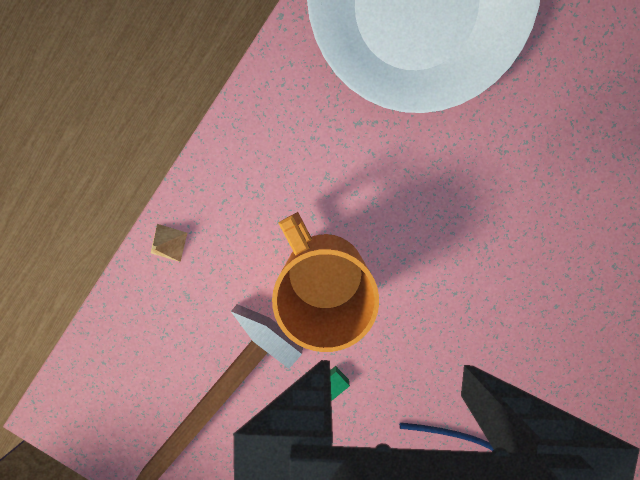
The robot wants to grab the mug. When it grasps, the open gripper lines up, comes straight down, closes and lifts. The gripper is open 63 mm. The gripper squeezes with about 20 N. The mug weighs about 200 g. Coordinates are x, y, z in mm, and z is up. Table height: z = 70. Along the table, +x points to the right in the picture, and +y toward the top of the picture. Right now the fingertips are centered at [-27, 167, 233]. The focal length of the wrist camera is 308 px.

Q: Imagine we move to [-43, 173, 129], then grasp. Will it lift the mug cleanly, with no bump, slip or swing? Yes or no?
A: Yes

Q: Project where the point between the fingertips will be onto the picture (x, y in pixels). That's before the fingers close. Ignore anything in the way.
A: [347, 295]

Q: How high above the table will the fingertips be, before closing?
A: 59 mm

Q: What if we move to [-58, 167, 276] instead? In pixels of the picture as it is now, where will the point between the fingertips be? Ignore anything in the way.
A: [333, 453]

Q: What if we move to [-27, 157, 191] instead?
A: [379, 353]
